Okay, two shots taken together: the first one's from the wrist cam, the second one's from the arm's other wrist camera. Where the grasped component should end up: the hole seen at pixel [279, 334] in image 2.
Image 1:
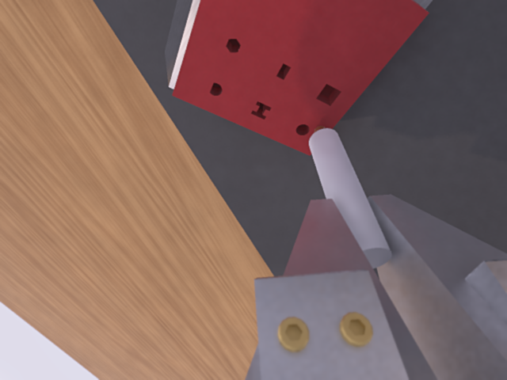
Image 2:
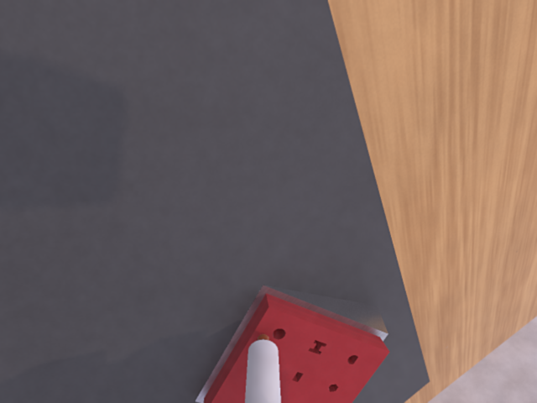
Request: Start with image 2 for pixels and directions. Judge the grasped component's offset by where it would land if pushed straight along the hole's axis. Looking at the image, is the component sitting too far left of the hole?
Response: Yes
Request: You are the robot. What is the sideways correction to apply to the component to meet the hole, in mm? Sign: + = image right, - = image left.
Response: +5.6 mm
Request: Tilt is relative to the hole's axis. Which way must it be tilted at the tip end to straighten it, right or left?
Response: left
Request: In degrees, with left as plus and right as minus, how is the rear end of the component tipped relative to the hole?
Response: +7°
